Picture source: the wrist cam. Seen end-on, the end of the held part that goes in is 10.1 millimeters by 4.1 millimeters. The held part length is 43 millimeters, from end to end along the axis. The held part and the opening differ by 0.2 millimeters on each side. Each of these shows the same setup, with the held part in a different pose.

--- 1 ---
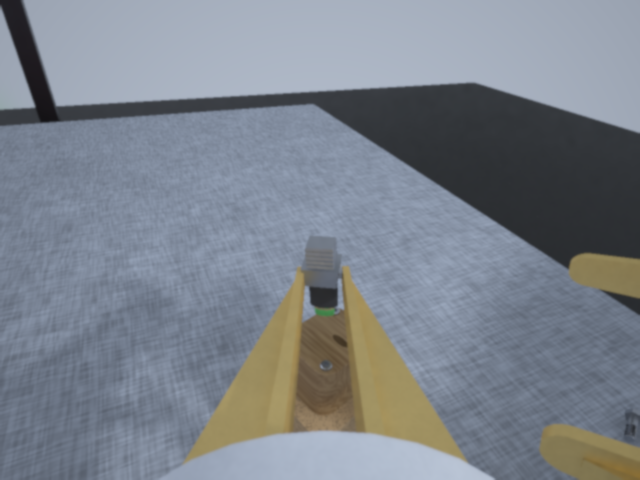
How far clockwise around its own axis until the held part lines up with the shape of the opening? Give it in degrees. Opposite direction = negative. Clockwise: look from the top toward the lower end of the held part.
38

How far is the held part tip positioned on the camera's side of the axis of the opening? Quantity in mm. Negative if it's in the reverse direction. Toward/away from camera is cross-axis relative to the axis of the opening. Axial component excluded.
-7.4

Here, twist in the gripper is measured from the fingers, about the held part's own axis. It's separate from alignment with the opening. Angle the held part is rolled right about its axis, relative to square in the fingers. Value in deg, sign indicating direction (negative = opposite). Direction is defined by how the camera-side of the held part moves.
-10

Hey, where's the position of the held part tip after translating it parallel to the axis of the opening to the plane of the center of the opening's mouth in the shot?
[323, 328]

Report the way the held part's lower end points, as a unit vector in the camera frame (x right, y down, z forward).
[0.05, 0.83, 0.56]

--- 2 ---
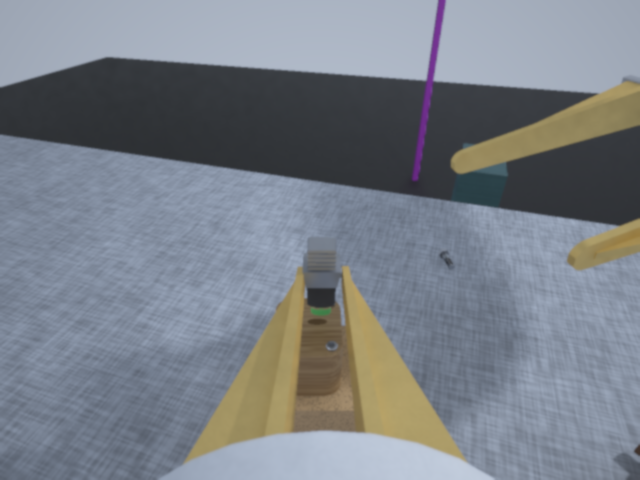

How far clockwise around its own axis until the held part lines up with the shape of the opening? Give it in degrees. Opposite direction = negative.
0

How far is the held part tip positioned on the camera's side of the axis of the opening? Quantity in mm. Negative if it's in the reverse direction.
-0.2

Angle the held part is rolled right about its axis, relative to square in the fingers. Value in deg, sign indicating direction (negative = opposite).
0

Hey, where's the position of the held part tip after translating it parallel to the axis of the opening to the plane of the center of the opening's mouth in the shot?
[320, 321]

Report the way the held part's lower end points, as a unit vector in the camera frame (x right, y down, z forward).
[-0.01, 0.81, 0.59]

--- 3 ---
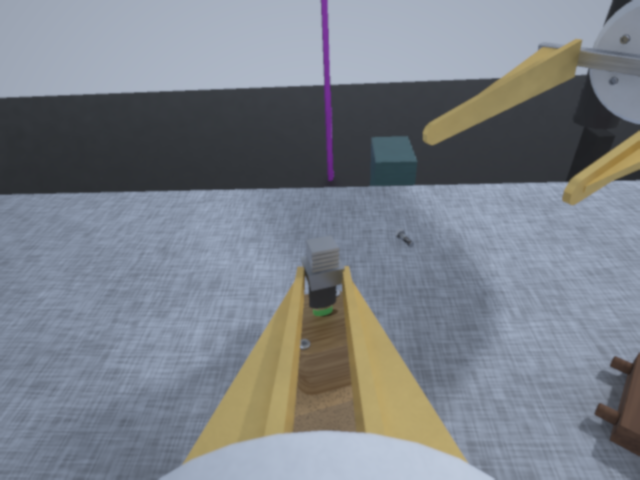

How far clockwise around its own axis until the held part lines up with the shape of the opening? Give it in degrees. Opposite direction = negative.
1

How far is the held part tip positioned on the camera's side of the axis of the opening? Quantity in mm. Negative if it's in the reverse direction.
-0.2

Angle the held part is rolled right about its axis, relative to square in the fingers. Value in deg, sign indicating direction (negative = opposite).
17

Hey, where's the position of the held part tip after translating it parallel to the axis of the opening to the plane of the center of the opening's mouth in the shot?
[322, 312]

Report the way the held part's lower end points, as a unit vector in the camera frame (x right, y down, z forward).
[0.01, 0.81, 0.59]

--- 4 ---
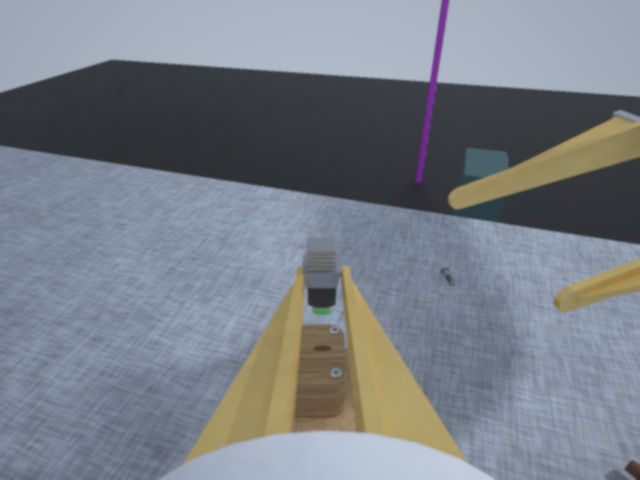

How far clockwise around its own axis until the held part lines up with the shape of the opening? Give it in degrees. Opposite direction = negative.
0

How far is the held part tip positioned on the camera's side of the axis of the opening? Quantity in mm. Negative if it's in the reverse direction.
0.0

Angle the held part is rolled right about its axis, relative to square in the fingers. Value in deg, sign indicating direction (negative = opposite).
0

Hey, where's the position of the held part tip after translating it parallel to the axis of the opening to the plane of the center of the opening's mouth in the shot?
[322, 348]

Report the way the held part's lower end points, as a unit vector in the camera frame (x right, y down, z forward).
[0.01, 0.81, 0.59]

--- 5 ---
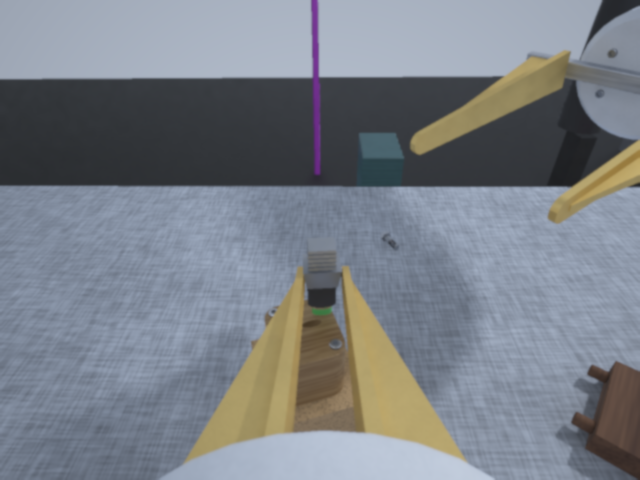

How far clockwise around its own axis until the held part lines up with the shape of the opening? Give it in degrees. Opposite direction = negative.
-13

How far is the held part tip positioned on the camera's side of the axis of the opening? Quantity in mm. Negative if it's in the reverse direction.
-5.3

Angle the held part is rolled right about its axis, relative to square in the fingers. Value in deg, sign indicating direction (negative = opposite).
4

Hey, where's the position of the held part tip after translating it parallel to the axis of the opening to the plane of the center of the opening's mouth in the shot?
[321, 315]

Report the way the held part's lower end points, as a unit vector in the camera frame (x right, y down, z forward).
[0.01, 0.80, 0.60]

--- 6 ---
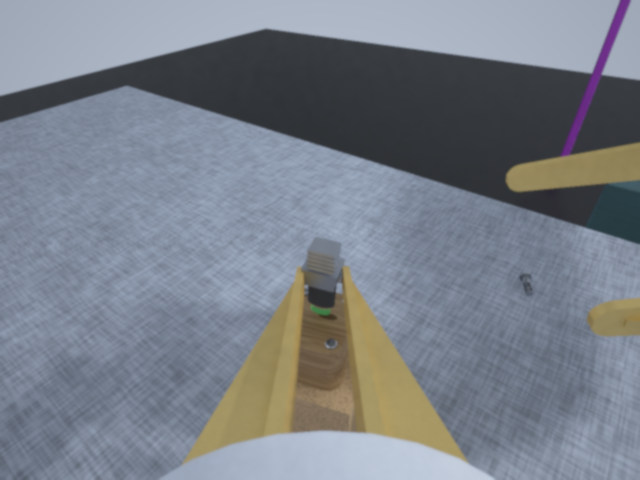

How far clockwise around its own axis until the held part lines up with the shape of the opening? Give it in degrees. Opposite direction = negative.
1

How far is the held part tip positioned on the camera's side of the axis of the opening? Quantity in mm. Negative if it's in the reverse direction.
-1.5

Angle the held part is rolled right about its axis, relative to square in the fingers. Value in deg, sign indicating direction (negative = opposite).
-18

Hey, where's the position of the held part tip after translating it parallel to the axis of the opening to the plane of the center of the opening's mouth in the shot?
[320, 314]

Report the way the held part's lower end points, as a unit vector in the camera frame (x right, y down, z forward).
[-0.04, 0.77, 0.63]

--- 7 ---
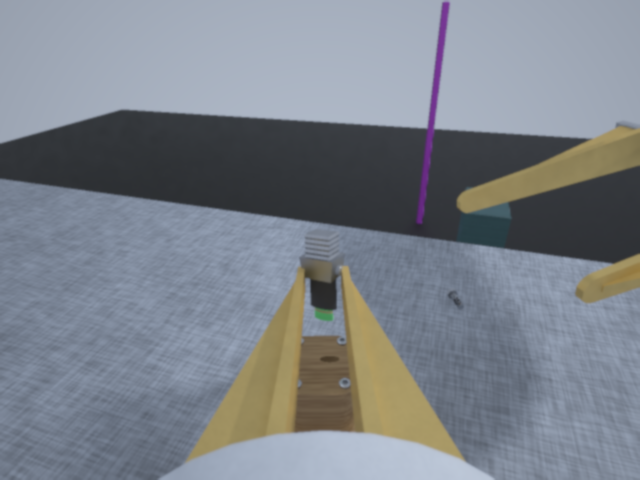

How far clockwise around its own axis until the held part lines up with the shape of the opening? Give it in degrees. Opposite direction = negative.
-28

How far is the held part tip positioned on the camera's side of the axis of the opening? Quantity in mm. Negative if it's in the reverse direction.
-1.3

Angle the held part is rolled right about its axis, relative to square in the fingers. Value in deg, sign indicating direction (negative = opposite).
-28

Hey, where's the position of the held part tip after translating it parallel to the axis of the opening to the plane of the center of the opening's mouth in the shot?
[324, 357]

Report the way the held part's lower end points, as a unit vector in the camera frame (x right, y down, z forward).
[0.02, 0.96, 0.28]

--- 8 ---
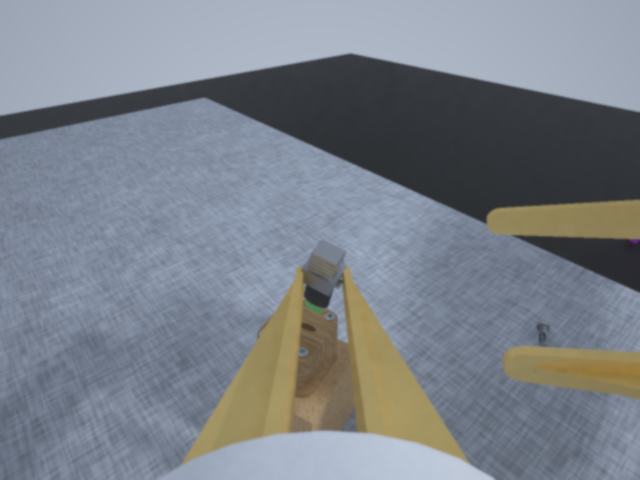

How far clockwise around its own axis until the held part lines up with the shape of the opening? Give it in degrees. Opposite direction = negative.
4

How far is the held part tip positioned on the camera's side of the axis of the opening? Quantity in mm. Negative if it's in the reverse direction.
2.3

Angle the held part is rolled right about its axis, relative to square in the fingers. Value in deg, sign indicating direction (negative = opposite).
-28

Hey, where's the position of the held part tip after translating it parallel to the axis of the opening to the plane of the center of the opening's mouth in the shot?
[314, 330]

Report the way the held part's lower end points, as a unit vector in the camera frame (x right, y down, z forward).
[-0.16, 0.69, 0.71]
